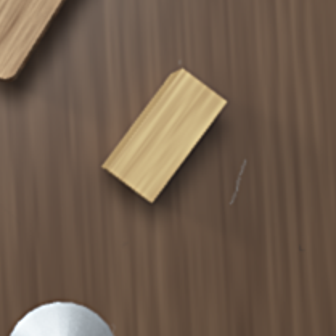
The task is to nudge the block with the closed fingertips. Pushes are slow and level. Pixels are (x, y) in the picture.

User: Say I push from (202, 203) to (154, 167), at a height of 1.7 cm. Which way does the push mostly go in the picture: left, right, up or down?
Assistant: left

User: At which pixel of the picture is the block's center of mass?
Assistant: (161, 135)

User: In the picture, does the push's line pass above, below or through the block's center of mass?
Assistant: Below it

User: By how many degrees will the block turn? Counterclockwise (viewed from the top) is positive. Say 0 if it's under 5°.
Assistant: -24
